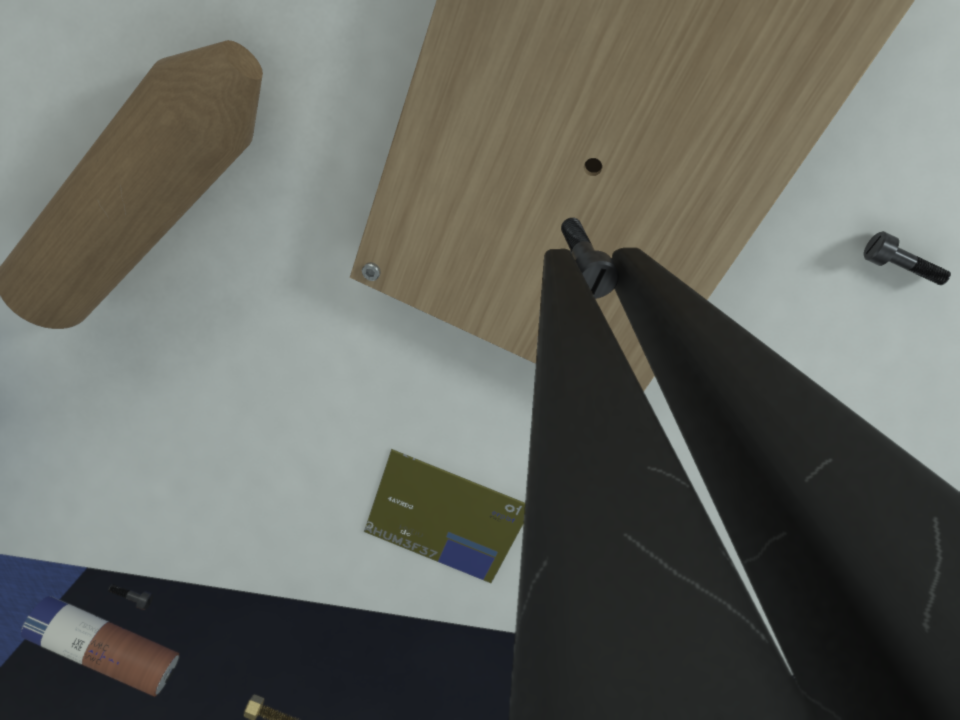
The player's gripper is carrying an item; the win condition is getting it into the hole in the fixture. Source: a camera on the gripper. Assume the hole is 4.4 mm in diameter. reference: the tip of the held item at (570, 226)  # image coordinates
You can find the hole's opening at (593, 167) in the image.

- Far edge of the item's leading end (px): (567, 235)
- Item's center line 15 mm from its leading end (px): (591, 268)
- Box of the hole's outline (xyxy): [583, 157, 602, 176]
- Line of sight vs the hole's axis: 17.9 degrees
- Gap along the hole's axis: 38.6 mm
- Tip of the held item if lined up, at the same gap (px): (574, 229)
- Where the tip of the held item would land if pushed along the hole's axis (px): (589, 164)
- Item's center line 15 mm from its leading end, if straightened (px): (560, 259)

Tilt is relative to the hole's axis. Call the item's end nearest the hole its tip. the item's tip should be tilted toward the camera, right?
no

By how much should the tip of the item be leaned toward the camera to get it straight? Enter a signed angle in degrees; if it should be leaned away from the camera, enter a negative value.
-2.5°

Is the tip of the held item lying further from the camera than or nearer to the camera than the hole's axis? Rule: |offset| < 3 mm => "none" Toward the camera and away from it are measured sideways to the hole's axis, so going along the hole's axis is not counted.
none

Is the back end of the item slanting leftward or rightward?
It slants rightward.
